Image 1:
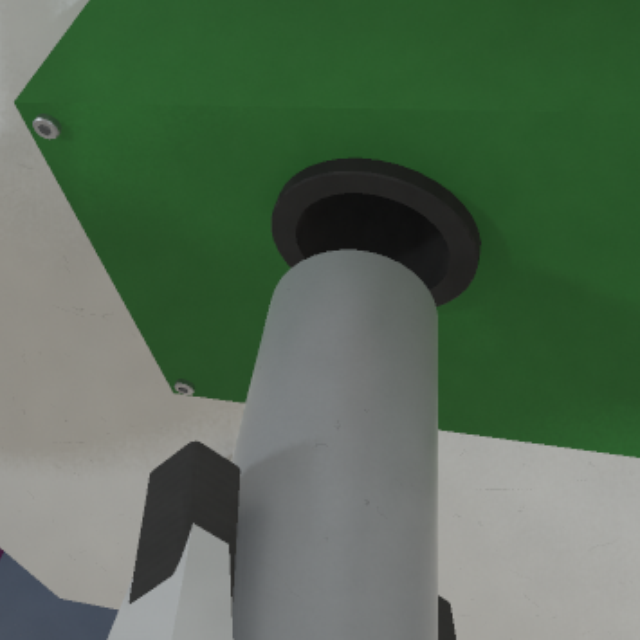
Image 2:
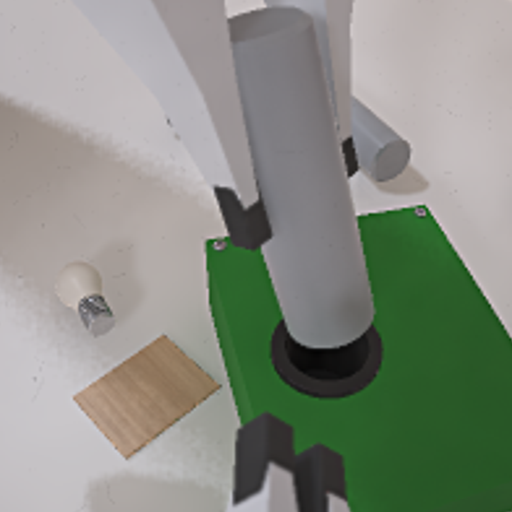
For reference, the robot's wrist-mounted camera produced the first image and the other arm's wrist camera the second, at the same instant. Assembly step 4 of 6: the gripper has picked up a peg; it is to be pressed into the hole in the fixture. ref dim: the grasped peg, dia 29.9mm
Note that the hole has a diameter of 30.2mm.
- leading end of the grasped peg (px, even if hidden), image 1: (353, 311)
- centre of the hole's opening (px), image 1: (371, 248)
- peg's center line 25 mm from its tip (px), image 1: (341, 412)
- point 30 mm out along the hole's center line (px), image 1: (333, 381)
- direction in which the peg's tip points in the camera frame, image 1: [0.13, -0.54, 0.83]
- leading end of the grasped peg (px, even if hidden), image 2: (331, 319)
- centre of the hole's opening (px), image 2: (327, 345)
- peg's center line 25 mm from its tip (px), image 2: (316, 264)
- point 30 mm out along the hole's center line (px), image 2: (335, 290)
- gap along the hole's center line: 15.0 mm
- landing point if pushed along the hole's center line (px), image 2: (327, 345)
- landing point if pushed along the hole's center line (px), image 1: (371, 248)
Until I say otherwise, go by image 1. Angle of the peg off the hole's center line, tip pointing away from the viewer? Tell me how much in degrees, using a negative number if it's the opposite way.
16
